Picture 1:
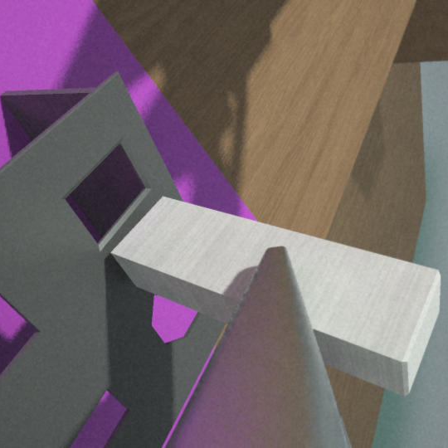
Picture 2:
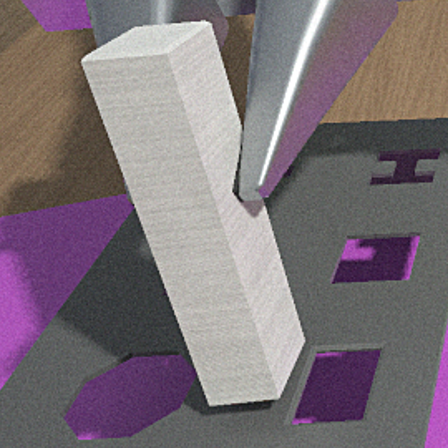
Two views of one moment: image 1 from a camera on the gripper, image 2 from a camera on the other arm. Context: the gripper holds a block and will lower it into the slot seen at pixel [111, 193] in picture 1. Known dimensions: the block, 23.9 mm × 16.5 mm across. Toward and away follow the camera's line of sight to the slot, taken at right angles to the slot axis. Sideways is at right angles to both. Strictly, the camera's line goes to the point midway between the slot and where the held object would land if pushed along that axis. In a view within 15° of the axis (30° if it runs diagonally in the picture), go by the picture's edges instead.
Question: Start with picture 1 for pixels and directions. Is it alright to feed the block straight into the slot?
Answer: Not yet. Swing the block's rear end 8° toward the top of the picture and 4° to the far side, pivoting on its leading end. Turn it 2° clockwise, as seen from its rear end. Shift the block 0.0128 m toward the top of the picture and 0.0135 m to the near side. Then push it straight in.
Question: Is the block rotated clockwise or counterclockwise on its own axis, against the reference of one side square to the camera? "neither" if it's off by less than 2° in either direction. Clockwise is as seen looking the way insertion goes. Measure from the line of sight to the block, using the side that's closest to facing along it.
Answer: clockwise
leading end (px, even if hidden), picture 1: (147, 240)
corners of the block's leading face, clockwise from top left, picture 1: (160, 199), (178, 231), (134, 282), (111, 251)
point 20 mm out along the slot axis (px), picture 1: (167, 198)
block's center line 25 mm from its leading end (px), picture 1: (210, 261)
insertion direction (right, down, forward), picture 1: [-0.91, -0.09, 0.40]
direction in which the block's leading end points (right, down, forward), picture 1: [-0.86, -0.22, 0.47]
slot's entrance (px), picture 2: (337, 381)
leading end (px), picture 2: (260, 374)
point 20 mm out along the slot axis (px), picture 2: (318, 324)
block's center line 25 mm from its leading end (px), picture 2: (232, 290)
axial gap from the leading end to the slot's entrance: 0.0035 m
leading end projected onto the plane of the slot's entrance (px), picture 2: (264, 383)
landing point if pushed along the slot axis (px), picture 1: (138, 239)
